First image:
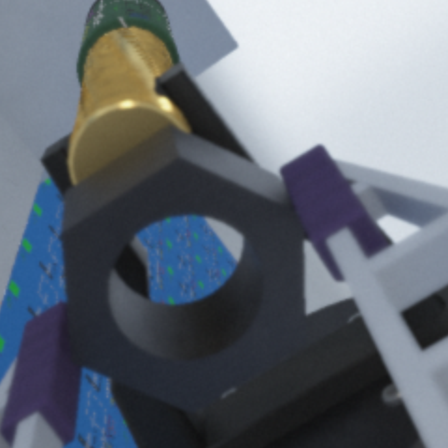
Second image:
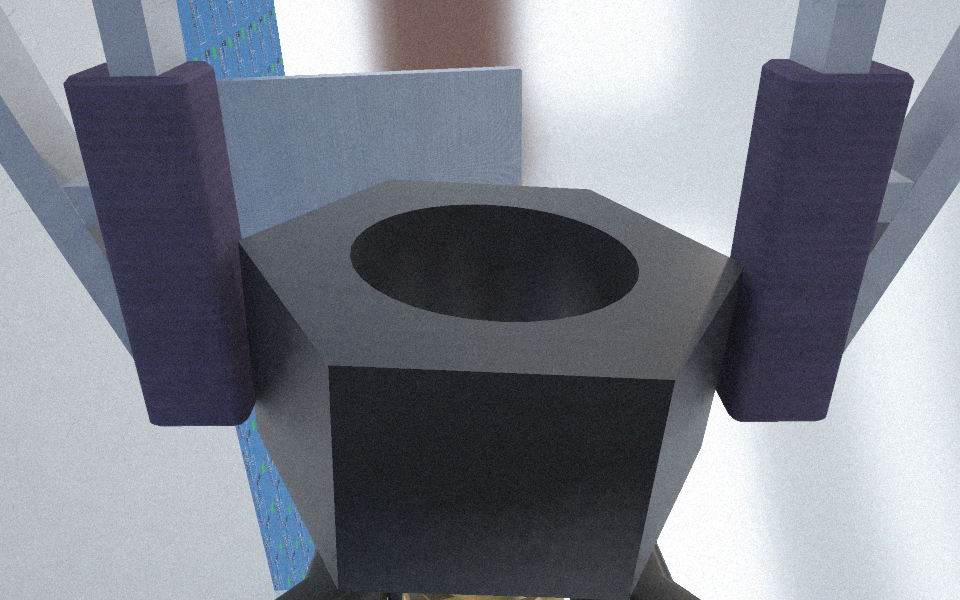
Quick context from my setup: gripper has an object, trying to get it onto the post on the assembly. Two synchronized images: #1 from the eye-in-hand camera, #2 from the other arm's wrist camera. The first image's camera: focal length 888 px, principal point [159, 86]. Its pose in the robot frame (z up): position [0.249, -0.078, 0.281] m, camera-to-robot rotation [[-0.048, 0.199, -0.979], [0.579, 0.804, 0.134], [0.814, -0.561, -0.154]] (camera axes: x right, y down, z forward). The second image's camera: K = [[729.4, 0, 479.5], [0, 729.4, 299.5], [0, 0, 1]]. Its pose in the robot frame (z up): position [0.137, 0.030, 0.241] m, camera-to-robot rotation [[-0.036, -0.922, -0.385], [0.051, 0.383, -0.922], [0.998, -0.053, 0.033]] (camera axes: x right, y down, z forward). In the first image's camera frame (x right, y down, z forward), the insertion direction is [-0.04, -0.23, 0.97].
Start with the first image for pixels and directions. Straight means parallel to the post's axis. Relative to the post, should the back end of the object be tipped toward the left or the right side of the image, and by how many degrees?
Toward the left side, 2 degrees

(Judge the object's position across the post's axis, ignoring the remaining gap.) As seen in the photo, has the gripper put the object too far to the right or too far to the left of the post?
It has put it too far to the right.

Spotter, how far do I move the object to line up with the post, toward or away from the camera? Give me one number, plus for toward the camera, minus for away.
+14.3 mm

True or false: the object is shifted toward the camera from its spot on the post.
False

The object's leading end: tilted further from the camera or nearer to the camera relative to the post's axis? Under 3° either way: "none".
none

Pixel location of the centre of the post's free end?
[132, 163]

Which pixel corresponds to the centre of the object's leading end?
[175, 240]

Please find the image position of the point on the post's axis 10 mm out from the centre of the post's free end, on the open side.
[133, 182]

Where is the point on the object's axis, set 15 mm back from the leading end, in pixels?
[183, 275]

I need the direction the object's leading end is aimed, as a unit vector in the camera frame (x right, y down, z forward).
[-0.07, -0.21, 0.97]

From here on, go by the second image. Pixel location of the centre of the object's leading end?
[481, 440]

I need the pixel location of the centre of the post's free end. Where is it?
[487, 383]

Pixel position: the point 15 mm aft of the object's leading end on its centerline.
[490, 307]

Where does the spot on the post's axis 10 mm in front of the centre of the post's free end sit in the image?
[489, 310]

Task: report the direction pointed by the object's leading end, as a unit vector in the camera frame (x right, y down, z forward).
[-0.06, 0.89, 0.45]

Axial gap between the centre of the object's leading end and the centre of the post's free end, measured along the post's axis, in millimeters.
3.5 mm

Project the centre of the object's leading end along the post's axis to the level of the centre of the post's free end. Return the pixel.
[480, 468]

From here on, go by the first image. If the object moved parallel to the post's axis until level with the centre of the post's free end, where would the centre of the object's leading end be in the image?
[174, 233]
